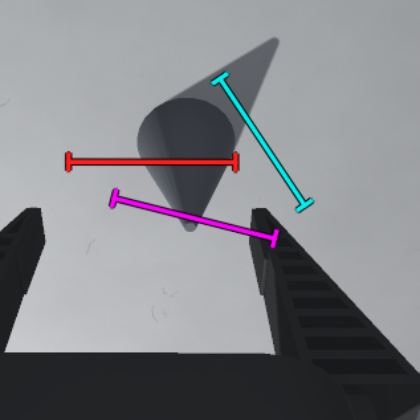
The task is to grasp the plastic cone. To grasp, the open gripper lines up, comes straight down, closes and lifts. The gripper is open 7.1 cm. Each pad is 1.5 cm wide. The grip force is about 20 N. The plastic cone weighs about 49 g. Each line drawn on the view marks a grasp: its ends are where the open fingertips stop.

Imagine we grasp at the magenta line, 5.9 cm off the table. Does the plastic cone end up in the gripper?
Yes
